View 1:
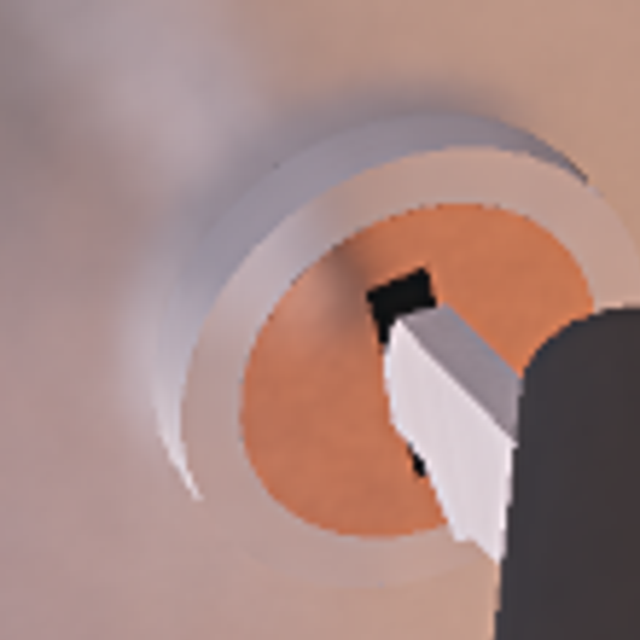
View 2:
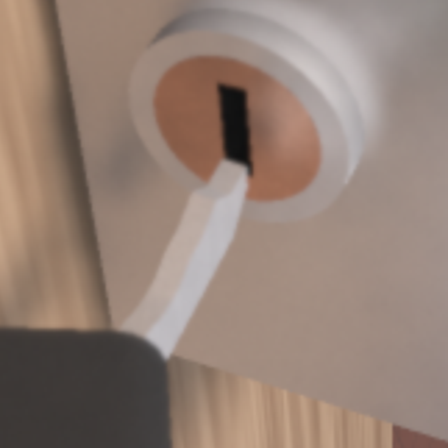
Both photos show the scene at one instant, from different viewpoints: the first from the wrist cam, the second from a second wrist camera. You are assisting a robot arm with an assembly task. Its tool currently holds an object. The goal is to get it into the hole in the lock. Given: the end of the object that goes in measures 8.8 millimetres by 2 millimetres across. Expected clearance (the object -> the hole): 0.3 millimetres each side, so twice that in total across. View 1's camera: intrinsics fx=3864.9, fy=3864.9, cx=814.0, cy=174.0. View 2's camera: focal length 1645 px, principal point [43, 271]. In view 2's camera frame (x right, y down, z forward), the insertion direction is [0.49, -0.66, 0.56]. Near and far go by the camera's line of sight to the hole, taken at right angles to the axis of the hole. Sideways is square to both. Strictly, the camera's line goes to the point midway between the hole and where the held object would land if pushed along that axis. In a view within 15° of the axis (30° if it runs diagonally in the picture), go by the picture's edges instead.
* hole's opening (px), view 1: [421, 373]
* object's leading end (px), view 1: [413, 387]
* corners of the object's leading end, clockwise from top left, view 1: [382, 364], [433, 348], [444, 409], [394, 426]
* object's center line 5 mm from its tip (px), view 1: [461, 437]
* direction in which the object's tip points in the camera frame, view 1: [-0.43, -0.32, 0.84]
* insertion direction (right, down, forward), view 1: [-0.46, -0.45, 0.76]
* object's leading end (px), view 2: [234, 173]
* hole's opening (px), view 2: [235, 130]
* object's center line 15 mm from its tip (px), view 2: [154, 320]
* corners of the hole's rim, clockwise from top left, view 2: [216, 81], [247, 88], [254, 177], [225, 170]
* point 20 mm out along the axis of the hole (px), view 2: [120, 298]
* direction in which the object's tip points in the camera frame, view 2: [0.46, -0.77, 0.45]
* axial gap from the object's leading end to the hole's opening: 2.9 mm
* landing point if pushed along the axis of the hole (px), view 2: [250, 150]
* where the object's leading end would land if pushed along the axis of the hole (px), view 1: [384, 349]
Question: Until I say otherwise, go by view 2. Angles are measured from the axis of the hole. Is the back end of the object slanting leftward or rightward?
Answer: It slants rightward.
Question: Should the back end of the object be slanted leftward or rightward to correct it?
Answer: It should be slanted leftward.
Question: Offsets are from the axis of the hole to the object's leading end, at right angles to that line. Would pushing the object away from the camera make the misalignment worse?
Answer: Yes
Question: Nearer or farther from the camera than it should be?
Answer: farther
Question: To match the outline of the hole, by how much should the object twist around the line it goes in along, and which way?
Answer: Anticlockwise, 6°.
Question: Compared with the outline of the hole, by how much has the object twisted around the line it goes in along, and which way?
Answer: Clockwise, 6°.
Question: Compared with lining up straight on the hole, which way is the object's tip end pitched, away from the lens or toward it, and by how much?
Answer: Toward the lens, 8°
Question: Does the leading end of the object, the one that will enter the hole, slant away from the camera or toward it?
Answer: toward
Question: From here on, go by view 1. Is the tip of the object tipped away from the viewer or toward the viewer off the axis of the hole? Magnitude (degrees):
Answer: away, 9°
